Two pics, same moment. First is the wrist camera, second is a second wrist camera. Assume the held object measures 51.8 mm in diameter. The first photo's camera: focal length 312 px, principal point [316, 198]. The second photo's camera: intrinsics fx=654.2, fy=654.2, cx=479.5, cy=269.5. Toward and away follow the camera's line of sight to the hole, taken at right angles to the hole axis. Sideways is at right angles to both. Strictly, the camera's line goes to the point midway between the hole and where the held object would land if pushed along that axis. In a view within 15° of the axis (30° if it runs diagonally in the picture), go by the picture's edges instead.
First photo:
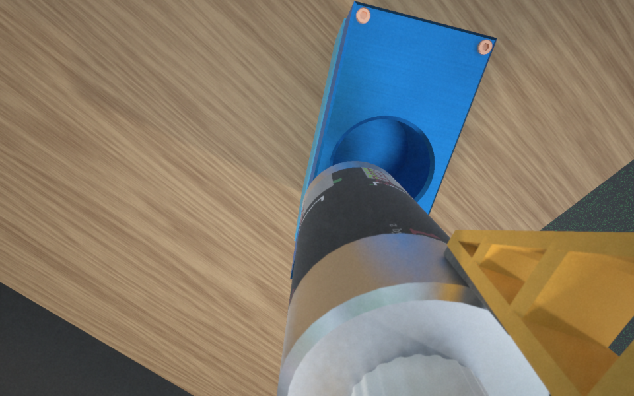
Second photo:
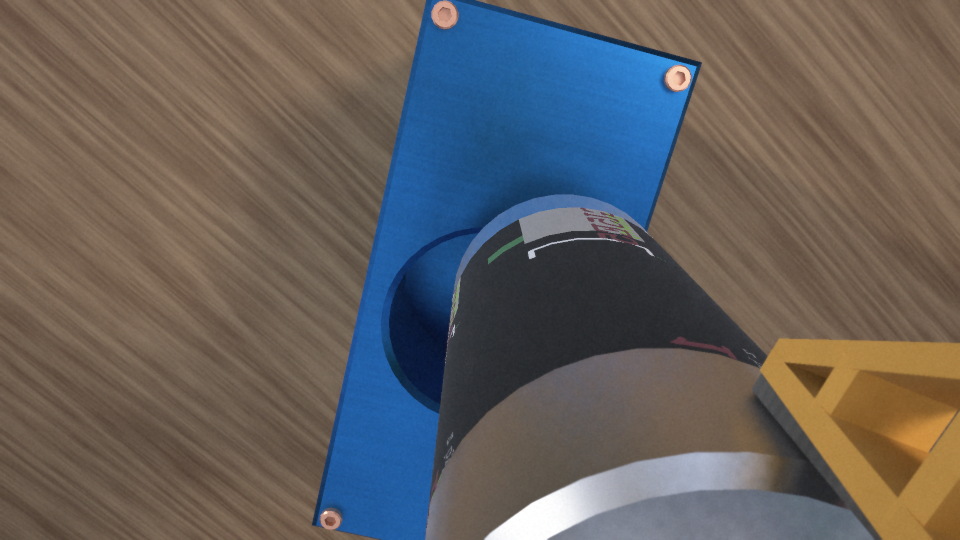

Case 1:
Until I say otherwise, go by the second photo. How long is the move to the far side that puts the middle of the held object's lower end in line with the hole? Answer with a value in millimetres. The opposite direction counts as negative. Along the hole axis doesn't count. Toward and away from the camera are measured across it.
+11
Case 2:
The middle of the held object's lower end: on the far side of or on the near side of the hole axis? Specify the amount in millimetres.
11 mm to the near side
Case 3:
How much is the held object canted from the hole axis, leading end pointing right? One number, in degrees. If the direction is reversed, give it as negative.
+1
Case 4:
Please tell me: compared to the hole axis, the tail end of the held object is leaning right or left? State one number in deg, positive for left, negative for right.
+1
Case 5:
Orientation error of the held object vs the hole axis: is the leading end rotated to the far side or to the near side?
near side
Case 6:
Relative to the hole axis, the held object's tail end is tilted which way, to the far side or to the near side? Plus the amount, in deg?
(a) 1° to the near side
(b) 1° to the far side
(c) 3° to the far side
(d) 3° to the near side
c
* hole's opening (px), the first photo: [381, 169]
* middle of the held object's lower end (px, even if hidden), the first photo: [352, 209]
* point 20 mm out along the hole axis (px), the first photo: [389, 180]
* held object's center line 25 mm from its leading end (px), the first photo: [358, 229]
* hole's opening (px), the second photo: [485, 329]
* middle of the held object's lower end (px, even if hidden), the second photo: [559, 296]
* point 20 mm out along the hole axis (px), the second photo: [486, 357]
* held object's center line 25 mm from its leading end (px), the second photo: [572, 338]
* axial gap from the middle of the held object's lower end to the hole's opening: 19 mm
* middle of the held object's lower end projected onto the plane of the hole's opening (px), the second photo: [550, 276]
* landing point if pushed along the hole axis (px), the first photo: [349, 196]
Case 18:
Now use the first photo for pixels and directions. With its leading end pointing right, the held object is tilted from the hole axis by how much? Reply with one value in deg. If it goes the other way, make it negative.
-2
